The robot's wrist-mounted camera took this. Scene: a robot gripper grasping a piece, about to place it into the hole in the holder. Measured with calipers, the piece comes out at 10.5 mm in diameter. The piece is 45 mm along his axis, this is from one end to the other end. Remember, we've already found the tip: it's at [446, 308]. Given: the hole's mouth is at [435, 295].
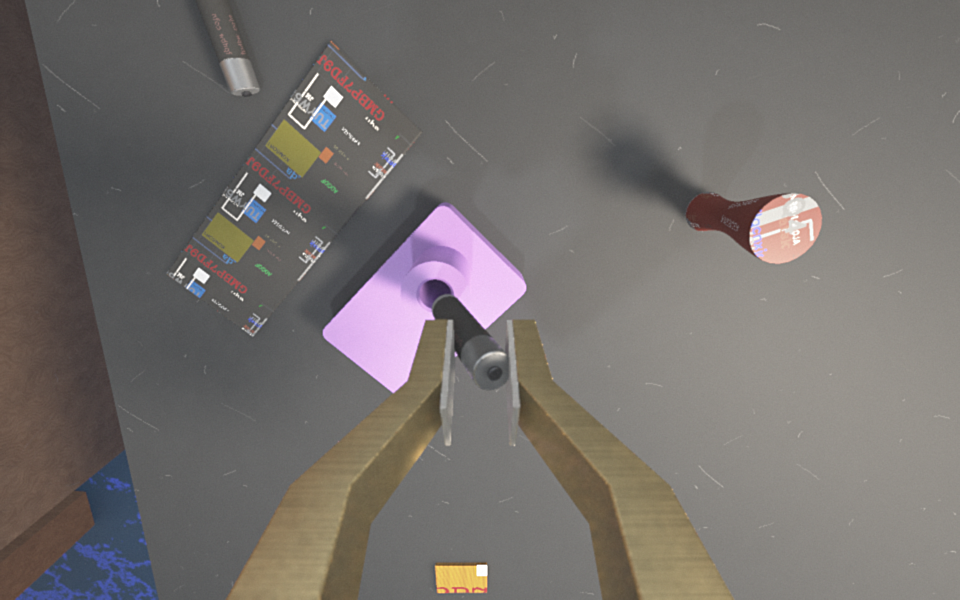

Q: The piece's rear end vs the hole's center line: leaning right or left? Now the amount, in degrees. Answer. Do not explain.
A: right, 19 degrees
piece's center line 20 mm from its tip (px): [463, 332]
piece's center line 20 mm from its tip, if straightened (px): [440, 333]
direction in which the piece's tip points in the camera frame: [-0.33, -0.32, 0.89]
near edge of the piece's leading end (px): [449, 294]
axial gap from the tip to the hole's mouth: 8.1 mm
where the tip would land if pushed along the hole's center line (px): [448, 300]
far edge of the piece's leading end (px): [443, 322]
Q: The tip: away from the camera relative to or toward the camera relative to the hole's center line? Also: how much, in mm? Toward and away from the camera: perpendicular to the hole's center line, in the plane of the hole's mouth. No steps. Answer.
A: away, 0.6 mm
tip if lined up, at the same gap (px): [432, 303]
